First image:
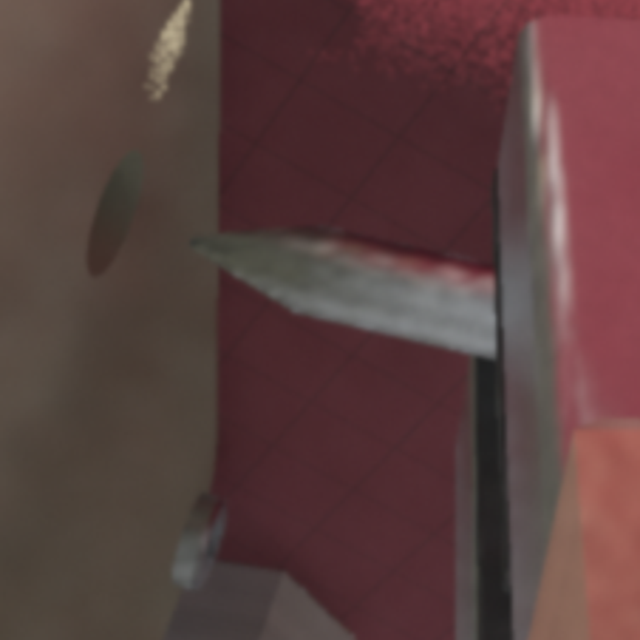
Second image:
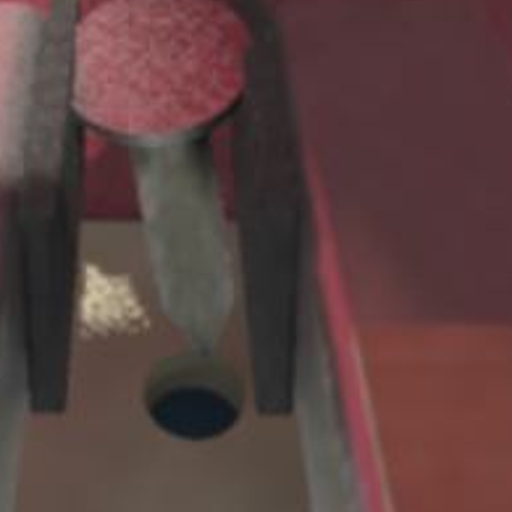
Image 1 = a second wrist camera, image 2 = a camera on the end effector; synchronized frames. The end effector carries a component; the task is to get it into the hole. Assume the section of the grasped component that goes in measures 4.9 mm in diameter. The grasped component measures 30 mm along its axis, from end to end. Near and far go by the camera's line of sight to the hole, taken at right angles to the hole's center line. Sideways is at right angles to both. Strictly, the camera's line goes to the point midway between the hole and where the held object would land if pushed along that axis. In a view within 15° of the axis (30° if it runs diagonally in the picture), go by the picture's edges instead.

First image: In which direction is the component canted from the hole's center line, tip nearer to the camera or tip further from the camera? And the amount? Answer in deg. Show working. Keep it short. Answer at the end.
If it were straight, the component would be seen about 75° from end-on
It's seen about 68° from end-on
Its tail end leans 75 - 68 = 7° nearer to the camera, so its tip points further from the camera
So: Further, 7°
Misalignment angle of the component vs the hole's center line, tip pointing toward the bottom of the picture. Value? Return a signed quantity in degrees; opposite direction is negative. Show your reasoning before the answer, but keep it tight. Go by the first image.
Tip at (192, 241)
10 mm back along its center line: (349, 277)
If it were straight, that would be at (353, 283)
The difference has a component of 4.8 px toward the top of the picture
At about 18.59 px/mm, that's 4.8 / 18.59 = 0.3 mm
Its tail end leans asin(0.3 / 10) = 2° that way, so its tip points toward the bottom of the picture
So: 2
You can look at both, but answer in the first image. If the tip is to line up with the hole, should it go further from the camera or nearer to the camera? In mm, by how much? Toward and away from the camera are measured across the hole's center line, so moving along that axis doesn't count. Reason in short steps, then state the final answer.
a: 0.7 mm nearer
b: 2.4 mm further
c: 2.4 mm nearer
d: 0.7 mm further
The first image: tip at (192, 241), hole at (116, 212)
The second image: tip at (207, 353), hole at (194, 393)
Let g be the gap along the axis, d the offset away from the first image's camera, and s the offset downward in the first image
s ≈ 0.5 mm
In the first image it looks 4.8 mm out along the axis: 0.95 g + 0.3 d = 4.8
In the second image it looks 0.9 mm across the axis (right is positive): 0.78 d + 0.63 s = 0.9
Solving: g = 4.8 mm, d = 0.7 mm
So: a
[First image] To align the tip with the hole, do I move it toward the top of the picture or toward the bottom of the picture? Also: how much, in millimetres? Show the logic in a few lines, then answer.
Tip at (192, 241), hole at (116, 212)
Gap along the axis ≈ 4.8 mm
Pushed straight in, it lands at (117, 221)
Its miss has a component of 8.7 px toward the bottom of the picture
Scale that way ≈ 18.24 px/mm
Offset = 8.7 / 18.24 = 0.5 mm
So: Up, 0.5 mm
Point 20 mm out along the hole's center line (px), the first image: (438, 296)
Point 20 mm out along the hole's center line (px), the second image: (197, 211)
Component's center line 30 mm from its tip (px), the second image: (155, 59)
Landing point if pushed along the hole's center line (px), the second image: (206, 392)
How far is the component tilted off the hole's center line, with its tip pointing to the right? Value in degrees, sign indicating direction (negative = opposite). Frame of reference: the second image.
6
